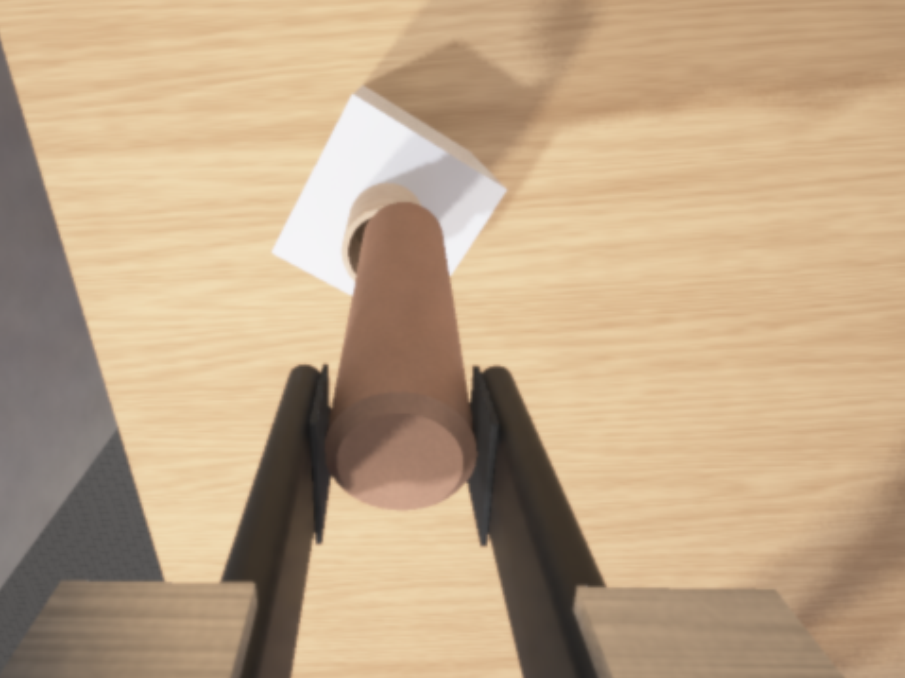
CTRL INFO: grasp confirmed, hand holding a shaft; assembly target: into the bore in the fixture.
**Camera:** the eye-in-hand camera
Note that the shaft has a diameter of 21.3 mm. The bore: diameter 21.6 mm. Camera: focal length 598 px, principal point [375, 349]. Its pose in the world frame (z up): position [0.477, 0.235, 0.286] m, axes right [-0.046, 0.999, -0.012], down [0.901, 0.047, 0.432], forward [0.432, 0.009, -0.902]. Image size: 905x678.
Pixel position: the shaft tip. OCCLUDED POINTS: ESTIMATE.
[403, 239]
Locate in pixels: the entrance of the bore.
[386, 252]
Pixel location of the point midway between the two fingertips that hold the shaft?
[399, 420]
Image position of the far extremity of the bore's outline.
[389, 289]
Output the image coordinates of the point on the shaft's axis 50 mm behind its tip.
[402, 326]
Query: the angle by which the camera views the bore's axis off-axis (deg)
16 degrees
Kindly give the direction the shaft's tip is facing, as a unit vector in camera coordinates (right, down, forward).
[0.05, -0.50, 0.86]
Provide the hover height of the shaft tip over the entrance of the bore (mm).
2.8 mm
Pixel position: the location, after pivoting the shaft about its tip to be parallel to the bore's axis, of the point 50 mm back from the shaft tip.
[411, 307]
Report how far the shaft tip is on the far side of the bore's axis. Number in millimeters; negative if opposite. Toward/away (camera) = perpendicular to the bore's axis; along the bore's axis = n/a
-4.3
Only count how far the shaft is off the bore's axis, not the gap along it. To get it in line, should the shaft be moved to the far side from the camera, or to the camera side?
To the far side from the camera, 4.3 mm.
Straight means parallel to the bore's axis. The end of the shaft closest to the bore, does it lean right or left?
It leans right.
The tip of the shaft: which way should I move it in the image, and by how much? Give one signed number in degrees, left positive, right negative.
2°
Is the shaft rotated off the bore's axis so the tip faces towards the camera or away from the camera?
Towards
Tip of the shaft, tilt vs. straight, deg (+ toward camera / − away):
4°
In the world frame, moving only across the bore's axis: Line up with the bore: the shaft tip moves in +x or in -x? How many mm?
+x, 4.9 mm
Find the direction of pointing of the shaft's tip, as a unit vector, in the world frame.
[-0.08, 0.03, -1.00]
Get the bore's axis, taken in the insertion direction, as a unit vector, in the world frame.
[0.00, 0.00, -1.00]
